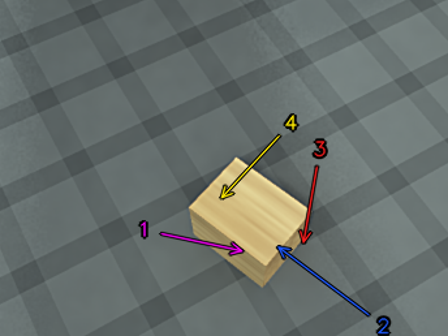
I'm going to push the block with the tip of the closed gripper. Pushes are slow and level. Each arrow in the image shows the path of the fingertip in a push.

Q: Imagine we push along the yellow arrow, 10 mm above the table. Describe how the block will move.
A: It slides, and turns counterclockwise by about 45° (seen from above).
